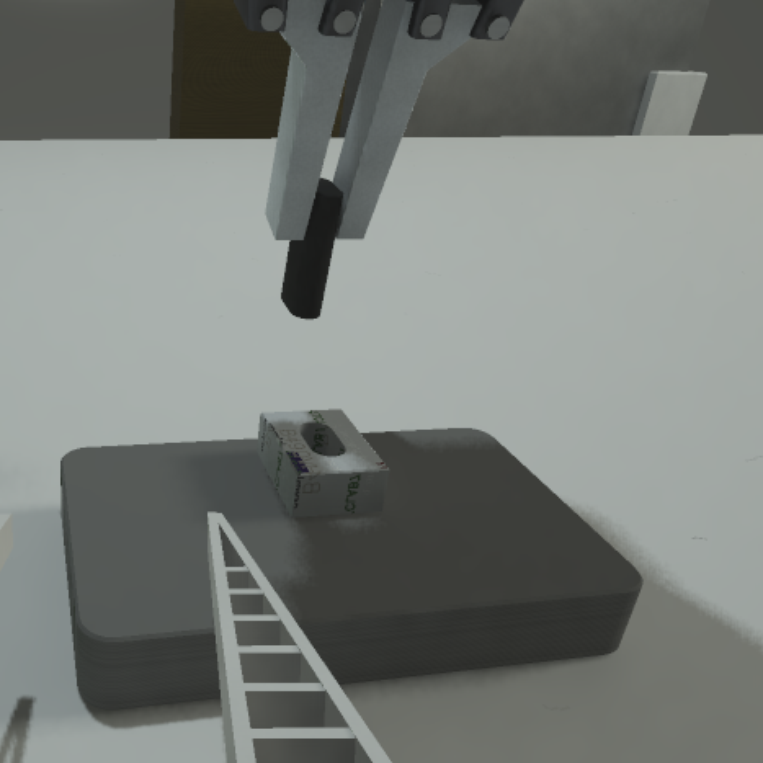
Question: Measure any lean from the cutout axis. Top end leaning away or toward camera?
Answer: toward
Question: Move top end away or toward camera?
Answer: away
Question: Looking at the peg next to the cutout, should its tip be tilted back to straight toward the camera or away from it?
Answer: Its tip should be tilted back toward the camera.
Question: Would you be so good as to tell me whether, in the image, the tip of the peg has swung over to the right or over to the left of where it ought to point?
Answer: It has swung 3° over to the left.
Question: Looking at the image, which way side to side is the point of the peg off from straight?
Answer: Left
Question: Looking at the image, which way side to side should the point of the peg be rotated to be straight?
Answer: Right
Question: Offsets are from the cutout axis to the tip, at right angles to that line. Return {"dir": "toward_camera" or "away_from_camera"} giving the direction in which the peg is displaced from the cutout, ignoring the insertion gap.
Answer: {"dir": "away_from_camera"}
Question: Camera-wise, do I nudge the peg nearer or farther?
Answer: nearer
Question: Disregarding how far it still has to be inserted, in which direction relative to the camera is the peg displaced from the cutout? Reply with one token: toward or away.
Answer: away
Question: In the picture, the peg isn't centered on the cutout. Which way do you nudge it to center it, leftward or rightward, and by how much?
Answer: Rightward, 9.7 mm
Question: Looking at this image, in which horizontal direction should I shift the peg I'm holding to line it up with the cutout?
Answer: To the right.
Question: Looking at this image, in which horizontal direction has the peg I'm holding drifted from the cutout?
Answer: To the left.
